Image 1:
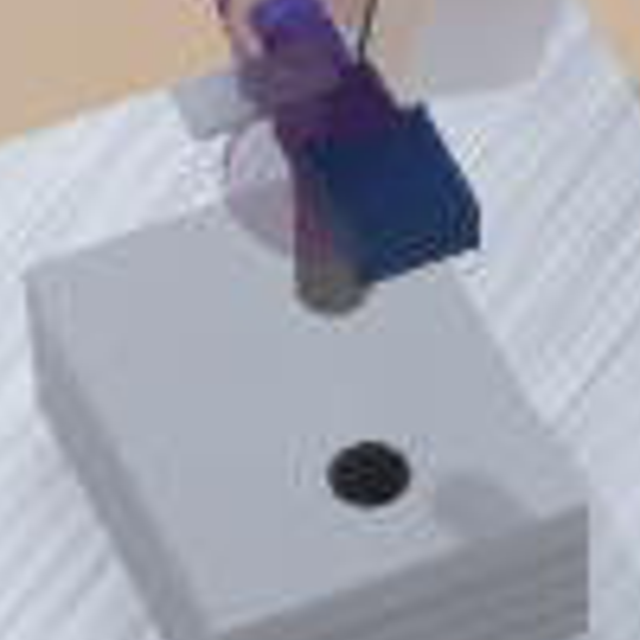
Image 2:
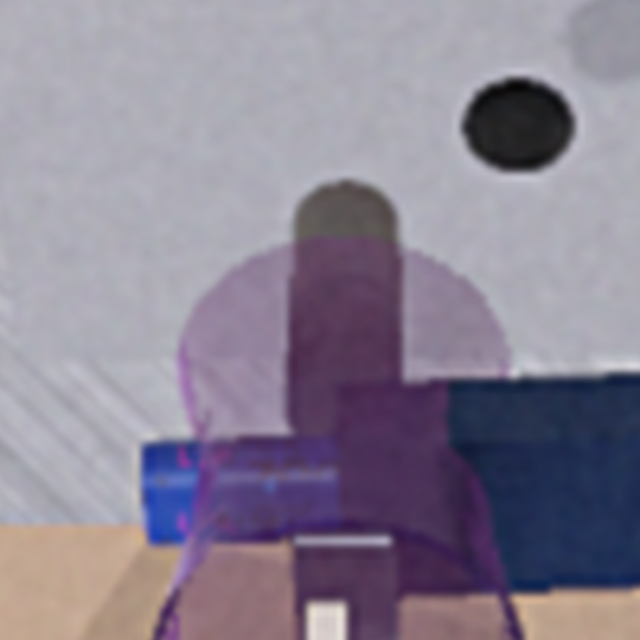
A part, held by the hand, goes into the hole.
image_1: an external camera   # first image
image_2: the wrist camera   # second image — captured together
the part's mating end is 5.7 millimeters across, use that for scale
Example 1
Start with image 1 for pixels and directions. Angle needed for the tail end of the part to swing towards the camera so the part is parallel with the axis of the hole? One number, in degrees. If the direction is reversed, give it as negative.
-2.1
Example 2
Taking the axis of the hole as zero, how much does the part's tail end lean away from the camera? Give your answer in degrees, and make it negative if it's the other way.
-2.1
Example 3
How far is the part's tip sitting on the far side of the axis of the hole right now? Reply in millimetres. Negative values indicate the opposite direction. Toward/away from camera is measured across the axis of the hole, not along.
8.8
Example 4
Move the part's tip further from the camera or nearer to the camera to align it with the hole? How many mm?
8.8 mm nearer
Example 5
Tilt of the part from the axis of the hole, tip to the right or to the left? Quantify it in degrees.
1.2 deg left
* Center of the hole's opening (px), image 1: [369, 474]
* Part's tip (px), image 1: [333, 287]
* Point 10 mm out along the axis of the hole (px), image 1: [366, 388]
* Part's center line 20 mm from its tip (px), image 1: [331, 110]
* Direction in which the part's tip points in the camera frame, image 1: [0.04, 0.53, 0.85]
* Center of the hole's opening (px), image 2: [518, 126]
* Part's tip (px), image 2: [346, 223]
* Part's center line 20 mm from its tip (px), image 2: [342, 464]
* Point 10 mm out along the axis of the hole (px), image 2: [517, 229]
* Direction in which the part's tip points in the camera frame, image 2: [-0.05, -0.64, 0.76]
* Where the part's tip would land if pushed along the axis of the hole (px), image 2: [356, 108]
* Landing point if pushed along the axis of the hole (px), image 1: [337, 385]
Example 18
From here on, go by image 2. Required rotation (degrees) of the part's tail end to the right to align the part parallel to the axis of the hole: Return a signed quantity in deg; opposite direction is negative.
-2.4
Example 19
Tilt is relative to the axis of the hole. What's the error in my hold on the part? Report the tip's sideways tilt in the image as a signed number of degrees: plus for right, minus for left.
-2.4°
